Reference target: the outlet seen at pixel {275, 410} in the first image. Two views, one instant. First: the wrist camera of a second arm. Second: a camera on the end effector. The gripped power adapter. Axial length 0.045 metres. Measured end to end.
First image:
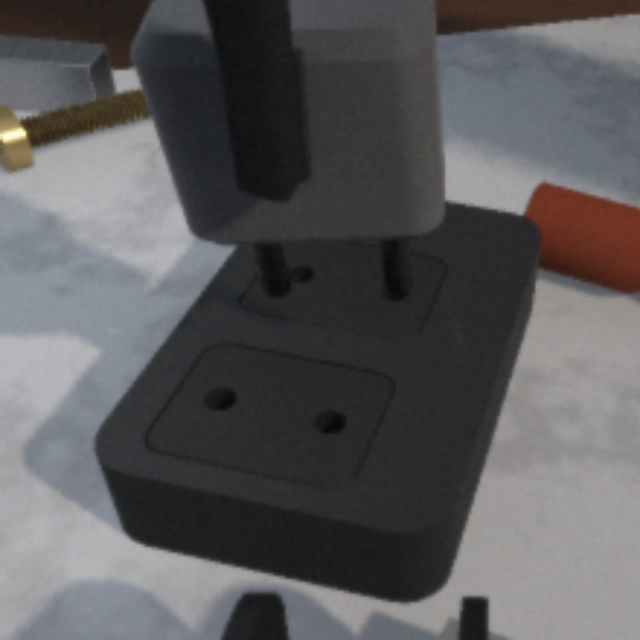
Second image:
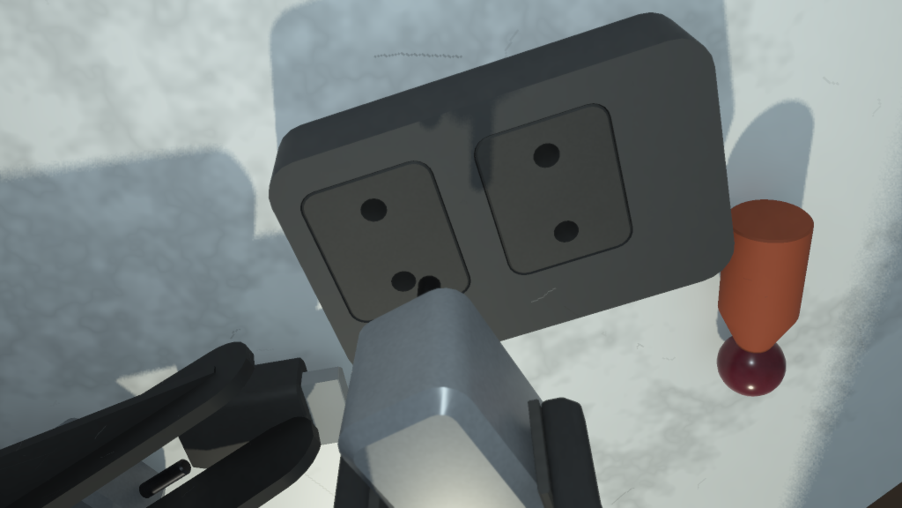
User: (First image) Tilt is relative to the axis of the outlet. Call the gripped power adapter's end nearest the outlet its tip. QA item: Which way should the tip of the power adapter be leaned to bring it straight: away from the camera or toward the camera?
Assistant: The tip should be leaned 3° toward the camera.
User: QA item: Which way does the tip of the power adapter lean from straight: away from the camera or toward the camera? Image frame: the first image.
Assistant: The tip leans 3° away from the camera.
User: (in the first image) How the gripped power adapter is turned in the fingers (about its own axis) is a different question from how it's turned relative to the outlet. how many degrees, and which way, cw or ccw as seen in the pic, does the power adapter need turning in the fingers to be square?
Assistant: 15° cw
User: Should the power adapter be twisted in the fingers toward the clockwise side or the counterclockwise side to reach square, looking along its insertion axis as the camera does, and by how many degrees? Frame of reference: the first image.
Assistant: the clockwise side, 15 degrees
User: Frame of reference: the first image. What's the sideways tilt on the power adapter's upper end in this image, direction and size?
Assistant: Left, 6°
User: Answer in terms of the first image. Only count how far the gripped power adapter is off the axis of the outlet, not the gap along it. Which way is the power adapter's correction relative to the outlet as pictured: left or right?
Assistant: Left
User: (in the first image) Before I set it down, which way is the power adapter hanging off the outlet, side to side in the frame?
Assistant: Right
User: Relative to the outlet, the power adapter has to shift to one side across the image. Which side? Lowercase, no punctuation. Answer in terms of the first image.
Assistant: left
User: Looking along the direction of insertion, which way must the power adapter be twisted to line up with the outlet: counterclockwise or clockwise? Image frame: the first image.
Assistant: clockwise
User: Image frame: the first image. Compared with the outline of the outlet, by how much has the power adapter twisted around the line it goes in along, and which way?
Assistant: Anticlockwise, 14°.
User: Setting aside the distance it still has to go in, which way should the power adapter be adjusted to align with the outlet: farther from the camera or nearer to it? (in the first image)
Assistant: Nearer
